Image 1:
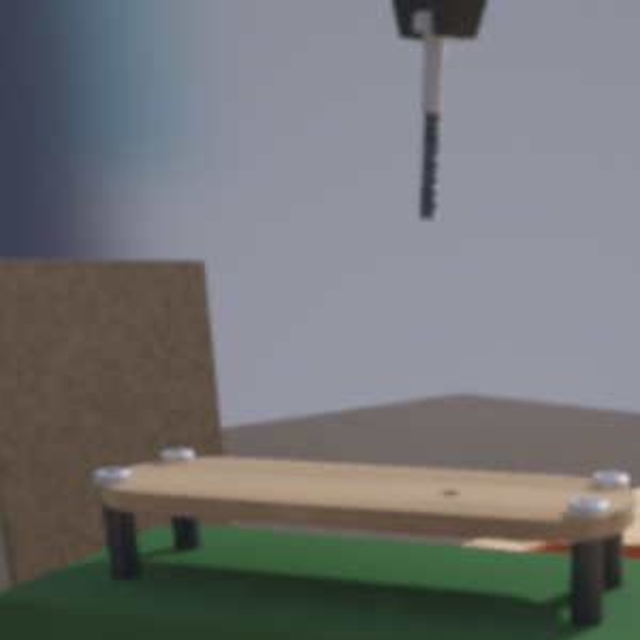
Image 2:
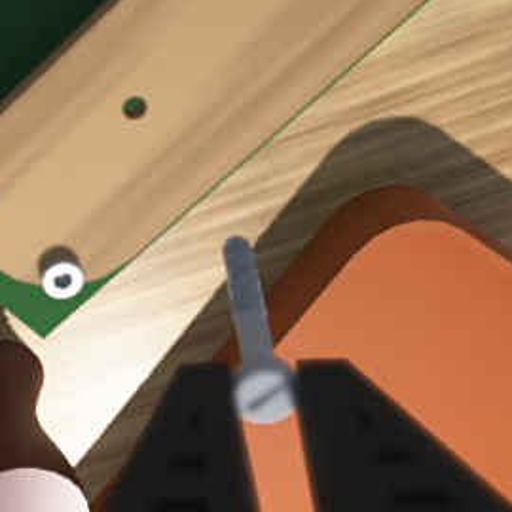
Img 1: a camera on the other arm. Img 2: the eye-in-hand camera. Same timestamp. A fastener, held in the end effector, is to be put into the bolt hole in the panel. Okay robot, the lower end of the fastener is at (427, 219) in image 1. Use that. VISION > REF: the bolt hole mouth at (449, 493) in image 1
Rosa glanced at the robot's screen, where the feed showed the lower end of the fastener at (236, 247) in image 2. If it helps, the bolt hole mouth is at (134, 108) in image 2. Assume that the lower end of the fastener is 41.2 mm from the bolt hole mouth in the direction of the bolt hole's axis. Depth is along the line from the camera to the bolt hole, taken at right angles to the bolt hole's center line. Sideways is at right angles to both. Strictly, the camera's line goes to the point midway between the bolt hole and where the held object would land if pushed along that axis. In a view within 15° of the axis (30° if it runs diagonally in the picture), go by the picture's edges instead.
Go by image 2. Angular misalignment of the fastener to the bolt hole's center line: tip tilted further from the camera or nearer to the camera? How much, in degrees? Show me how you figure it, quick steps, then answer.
Tip at (236, 247)
20 mm back along its center line: (257, 355)
If it were straight, that would be at (294, 353)
The difference has a component of 13.5 px nearer to the camera
At about 9.02 px/mm, that's 13.5 / 9.02 = 1.5 mm
Its tail end leans asin(1.5 / 20) = 4° that way, so its tip points further from the camera
So: further, 4°
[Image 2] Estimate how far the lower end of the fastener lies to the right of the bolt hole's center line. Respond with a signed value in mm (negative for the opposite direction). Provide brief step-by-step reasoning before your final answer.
Tip at (236, 247), bolt hole at (134, 108)
Gap along the axis ≈ 41.2 mm
Pushed straight in, it lands at (155, 100)
Its miss has a component of 22.4 px to the right
Scale that way ≈ 7.69 px/mm
Offset = 22.4 / 7.69 = 2.9 mm
So: 2.9
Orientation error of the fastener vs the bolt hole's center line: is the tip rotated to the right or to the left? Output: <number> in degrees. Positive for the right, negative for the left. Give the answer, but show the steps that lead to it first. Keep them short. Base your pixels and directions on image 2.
Tip at (236, 247)
20 mm back along its center line: (257, 355)
If it were straight, that would be at (294, 353)
The difference has a component of 33.4 px to the left
At about 11.41 px/mm, that's 33.4 / 11.41 = 2.9 mm
Its tail end leans asin(2.9 / 20) = 8° that way, so its tip points to the right
So: 8
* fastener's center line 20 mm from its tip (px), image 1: (433, 68)
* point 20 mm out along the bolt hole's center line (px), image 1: (446, 365)
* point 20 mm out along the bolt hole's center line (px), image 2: (166, 171)
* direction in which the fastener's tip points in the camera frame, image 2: [0.00, -0.53, 0.85]
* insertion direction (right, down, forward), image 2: [-0.17, -0.53, 0.83]
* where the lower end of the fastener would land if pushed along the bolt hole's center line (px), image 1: (436, 490)
